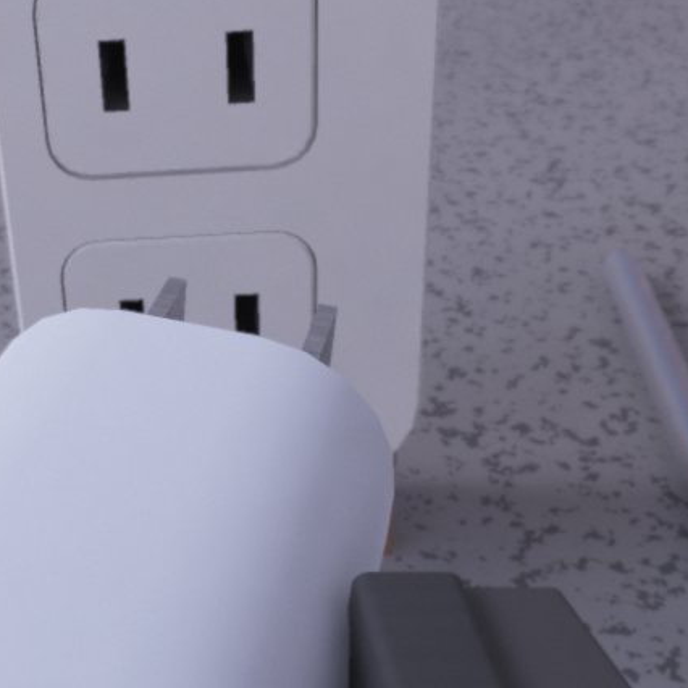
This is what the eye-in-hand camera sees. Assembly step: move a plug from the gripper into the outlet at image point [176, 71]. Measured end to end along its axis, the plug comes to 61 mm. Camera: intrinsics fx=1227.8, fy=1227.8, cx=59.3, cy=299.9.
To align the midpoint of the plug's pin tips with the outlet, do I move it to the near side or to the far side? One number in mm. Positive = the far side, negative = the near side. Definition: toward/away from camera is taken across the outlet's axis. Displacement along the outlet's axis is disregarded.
-13
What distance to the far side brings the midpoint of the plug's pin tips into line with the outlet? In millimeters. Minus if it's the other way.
-13
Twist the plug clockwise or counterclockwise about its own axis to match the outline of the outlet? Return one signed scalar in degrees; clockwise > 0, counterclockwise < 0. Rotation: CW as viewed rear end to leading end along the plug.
-6
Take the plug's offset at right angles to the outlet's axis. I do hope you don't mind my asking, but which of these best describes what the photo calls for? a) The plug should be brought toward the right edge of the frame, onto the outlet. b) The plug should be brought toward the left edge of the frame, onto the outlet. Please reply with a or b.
b
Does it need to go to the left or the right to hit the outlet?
left
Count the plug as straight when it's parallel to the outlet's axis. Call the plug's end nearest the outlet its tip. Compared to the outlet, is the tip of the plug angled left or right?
Right.
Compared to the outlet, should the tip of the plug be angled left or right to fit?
Left.
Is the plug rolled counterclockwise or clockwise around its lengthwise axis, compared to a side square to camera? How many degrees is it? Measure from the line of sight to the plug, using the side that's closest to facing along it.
17 deg counterclockwise
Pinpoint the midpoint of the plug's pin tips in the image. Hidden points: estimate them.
(250, 321)
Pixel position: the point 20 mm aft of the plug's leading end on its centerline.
(184, 459)
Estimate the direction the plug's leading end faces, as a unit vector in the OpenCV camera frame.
[0.36, -0.48, 0.80]
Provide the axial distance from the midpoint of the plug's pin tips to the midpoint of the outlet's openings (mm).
29
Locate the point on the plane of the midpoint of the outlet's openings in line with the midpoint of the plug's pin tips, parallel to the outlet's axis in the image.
(232, 184)
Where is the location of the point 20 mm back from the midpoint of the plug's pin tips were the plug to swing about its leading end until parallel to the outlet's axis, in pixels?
(268, 462)
